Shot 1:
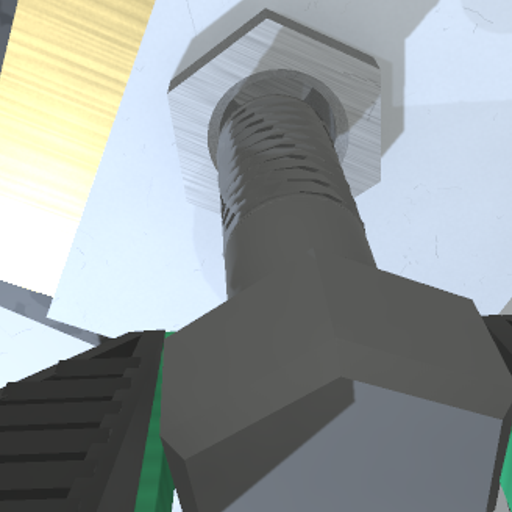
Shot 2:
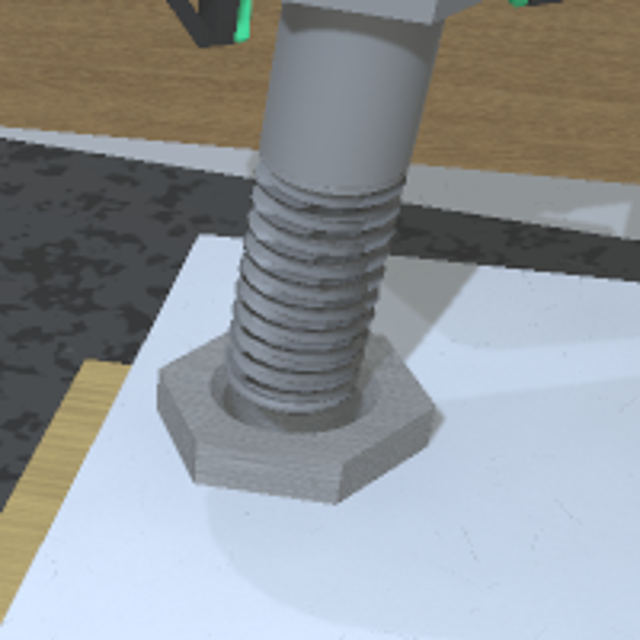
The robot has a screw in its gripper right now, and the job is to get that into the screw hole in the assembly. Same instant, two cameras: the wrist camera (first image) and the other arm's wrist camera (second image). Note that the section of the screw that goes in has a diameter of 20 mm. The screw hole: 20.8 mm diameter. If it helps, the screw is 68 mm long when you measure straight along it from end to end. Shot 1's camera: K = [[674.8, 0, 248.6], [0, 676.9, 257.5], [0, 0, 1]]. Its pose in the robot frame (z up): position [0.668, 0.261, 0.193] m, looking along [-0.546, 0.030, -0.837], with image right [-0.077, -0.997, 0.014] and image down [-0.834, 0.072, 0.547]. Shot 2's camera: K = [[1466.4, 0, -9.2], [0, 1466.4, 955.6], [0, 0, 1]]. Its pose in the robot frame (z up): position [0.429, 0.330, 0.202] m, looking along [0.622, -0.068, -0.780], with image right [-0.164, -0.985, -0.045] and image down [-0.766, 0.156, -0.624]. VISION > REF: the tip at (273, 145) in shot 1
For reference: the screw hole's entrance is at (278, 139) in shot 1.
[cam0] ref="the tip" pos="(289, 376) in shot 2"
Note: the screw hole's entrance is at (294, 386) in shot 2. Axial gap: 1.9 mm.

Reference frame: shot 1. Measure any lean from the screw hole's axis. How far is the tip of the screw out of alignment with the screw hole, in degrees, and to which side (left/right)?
2.6 degrees, left
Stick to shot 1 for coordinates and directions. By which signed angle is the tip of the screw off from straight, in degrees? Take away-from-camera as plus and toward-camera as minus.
-4.1°
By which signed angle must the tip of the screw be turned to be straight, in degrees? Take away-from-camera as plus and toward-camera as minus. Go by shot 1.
+4.1°
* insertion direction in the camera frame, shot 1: [-0.01, -0.55, 0.84]
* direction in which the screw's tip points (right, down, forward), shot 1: [-0.07, -0.60, 0.80]
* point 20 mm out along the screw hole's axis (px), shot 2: (311, 251)
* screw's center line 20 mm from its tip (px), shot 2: (316, 244)
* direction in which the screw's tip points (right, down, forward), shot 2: [-0.01, 0.58, 0.82]
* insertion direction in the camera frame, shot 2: [0.04, 0.62, 0.78]
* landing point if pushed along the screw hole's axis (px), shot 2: (288, 388)
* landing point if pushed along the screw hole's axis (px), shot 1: (272, 141)
